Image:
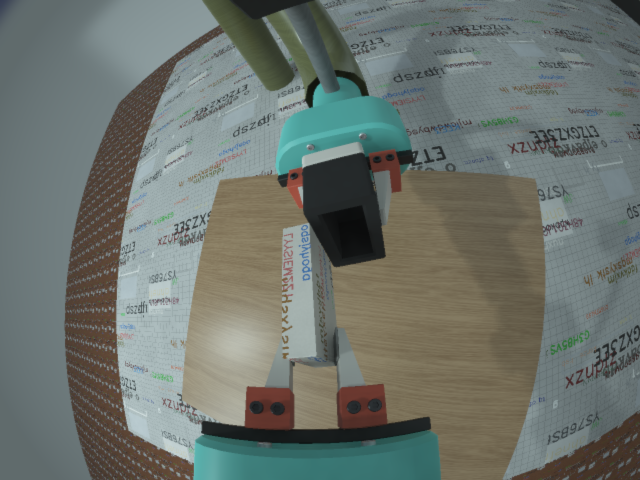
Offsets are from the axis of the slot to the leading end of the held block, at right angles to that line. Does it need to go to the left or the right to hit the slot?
right
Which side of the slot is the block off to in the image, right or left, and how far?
Left, 23.1 mm
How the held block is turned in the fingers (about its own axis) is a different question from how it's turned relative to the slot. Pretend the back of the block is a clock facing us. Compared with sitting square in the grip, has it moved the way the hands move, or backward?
It has moved backward, 17°.
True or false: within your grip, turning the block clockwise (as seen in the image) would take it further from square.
False
